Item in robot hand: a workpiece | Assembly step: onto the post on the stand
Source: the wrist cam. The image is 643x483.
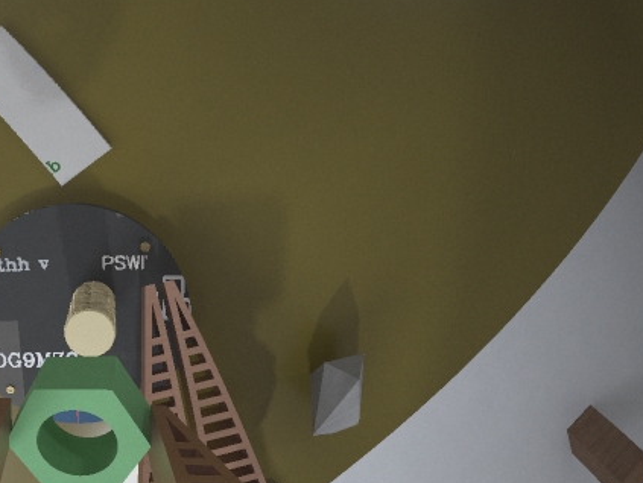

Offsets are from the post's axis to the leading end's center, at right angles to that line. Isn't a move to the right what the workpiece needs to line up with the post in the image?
No
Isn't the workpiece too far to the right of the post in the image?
Yes
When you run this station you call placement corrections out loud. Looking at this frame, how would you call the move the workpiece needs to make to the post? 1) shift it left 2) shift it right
1
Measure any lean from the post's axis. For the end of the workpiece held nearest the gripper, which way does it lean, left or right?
left
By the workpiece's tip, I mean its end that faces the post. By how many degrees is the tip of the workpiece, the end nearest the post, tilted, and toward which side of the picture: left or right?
3° to the right
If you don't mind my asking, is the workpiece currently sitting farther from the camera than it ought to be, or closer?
farther
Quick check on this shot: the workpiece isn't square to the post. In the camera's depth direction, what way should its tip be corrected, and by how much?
Away from the camera, 5°
